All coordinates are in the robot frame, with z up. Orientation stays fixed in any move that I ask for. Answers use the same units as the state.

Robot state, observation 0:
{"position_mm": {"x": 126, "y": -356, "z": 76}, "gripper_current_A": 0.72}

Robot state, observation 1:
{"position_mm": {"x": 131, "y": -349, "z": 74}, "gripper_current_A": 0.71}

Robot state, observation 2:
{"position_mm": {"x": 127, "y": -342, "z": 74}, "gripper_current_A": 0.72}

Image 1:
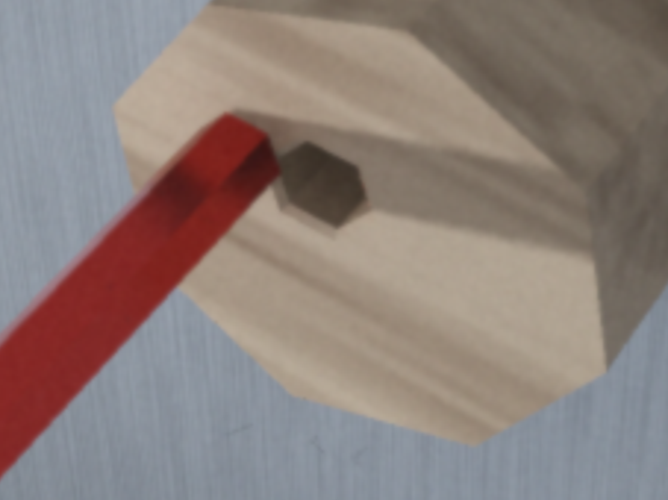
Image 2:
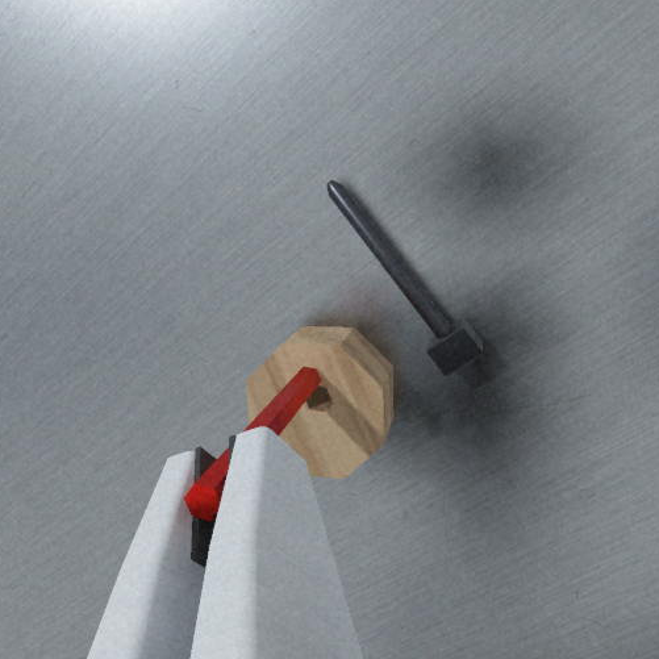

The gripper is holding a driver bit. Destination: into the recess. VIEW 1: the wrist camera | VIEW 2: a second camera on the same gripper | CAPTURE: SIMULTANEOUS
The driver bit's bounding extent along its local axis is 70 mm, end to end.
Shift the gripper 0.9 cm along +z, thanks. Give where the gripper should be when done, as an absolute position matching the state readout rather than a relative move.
{"x": 127, "y": -342, "z": 83}

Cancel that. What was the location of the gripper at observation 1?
{"x": 131, "y": -349, "z": 74}
